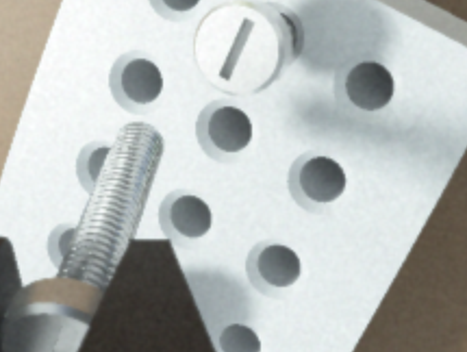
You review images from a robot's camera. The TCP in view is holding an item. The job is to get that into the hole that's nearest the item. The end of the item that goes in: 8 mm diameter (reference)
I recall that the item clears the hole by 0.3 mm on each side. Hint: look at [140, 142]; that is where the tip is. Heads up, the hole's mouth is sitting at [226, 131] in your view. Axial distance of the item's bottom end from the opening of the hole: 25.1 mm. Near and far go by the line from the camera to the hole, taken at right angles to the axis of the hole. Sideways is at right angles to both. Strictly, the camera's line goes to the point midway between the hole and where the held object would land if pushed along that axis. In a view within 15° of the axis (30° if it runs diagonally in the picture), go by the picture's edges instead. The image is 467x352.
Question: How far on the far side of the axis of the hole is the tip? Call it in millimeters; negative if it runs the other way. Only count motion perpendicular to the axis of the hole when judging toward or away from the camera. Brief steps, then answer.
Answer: Tip at [140, 142], hole at [226, 131]
Gap along the axis ≈ 25.1 mm
Pushed straight in, it lands at [198, 111]
Its miss has a component of 15.0 px further from the camera
Scale that way ≈ 5.03 px/mm
Offset = 15.0 / 5.03 = 3.0 mm
=> +3.0

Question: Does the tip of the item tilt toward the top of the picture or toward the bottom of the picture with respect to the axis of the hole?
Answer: Up

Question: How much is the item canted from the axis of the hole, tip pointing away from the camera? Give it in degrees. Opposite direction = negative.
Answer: +2
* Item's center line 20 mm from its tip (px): [112, 214]
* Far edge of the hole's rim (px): [208, 142]
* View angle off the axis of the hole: 23°
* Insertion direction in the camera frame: [0.21, -0.24, 0.95]
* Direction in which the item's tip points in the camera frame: [0.00, -0.51, 0.86]
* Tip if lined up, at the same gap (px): [173, 165]
